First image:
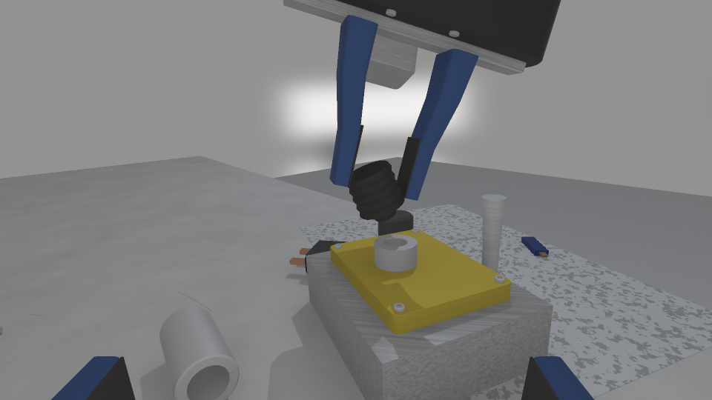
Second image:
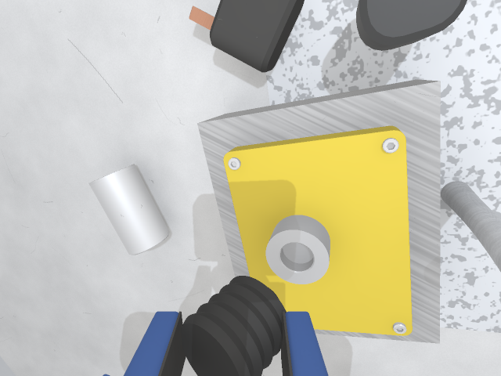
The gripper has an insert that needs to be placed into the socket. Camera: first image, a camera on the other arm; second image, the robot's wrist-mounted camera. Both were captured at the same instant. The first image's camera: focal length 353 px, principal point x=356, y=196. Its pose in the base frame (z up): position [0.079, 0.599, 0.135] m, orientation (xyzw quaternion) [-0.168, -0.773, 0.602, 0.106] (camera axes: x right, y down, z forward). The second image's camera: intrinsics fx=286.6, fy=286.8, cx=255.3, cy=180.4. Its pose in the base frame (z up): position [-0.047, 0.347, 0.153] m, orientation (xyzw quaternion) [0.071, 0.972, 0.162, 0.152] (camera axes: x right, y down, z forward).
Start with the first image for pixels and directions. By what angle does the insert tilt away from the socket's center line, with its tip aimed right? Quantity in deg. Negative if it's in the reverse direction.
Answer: 19.8

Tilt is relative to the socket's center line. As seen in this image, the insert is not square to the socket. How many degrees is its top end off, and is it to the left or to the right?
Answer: 19.8 degrees, to the left

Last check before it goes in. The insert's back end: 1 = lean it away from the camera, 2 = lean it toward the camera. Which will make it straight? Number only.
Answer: 1

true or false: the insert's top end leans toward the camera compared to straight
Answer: true

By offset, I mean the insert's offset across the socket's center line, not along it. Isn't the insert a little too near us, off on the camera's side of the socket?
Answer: Yes
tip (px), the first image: x=385, y=215
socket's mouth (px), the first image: x=395, y=241
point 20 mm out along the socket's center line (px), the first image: x=395, y=211
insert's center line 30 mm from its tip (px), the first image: x=366, y=170
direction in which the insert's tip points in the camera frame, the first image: [0.38, 0.86, 0.33]
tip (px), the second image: x=266, y=300
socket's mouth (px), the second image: x=296, y=257
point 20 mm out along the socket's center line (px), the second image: x=288, y=290
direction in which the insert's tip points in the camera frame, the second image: [0.60, -0.30, 0.74]
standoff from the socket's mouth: 20.1 mm
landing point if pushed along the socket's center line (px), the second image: x=277, y=267
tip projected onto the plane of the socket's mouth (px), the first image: x=386, y=247

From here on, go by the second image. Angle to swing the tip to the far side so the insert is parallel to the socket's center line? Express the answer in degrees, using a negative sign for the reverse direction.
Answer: 5.8

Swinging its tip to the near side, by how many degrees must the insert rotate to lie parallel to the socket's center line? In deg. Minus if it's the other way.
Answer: -5.8
